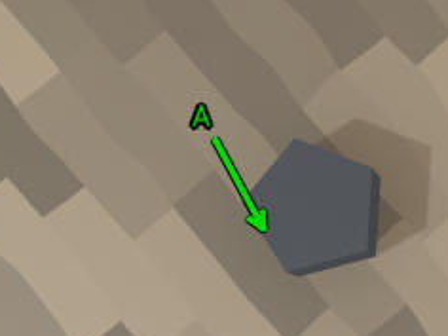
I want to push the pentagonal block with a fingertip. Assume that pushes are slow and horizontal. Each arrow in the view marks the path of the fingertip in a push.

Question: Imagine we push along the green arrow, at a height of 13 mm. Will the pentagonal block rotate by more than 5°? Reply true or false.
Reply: true
